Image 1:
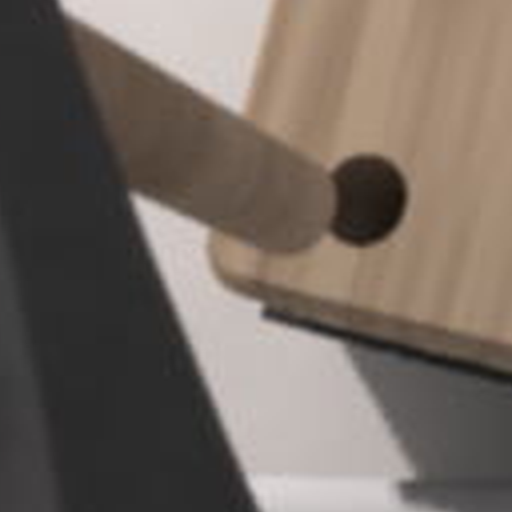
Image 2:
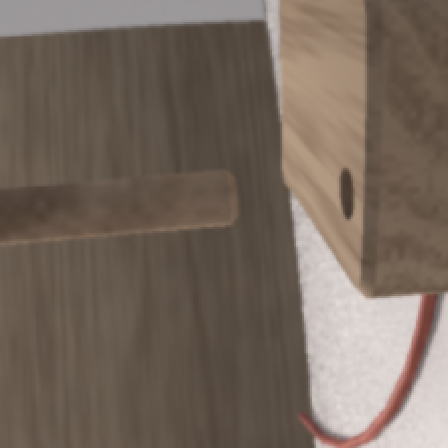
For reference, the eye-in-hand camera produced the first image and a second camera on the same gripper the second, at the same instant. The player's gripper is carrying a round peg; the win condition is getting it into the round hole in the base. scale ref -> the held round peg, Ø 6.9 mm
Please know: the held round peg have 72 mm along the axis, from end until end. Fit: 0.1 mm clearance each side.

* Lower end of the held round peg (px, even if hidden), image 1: [293, 208]
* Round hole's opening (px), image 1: [363, 200]
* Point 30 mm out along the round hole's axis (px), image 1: [193, 111]
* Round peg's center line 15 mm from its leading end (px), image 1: [194, 156]
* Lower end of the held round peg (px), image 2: [235, 196]
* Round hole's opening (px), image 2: [347, 193]
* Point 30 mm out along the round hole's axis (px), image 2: [117, 207]
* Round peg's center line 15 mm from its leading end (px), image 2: [115, 206]
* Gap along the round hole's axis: 15.2 mm
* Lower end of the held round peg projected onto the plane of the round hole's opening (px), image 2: [353, 190]
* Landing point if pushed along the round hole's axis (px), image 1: [368, 243]

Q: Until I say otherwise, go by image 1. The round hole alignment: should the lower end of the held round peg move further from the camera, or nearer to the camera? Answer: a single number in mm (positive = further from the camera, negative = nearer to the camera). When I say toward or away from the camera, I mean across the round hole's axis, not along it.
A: +2.0

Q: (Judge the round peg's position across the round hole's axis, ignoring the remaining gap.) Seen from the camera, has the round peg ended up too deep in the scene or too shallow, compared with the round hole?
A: Too shallow

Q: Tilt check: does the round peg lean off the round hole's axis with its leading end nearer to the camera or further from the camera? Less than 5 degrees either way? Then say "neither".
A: neither

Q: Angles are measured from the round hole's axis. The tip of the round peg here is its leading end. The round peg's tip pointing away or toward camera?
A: toward

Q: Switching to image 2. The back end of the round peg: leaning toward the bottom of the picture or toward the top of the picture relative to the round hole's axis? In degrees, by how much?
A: 1 degree down

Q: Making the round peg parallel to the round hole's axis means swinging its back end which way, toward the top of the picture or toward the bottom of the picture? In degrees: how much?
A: 1 degree up
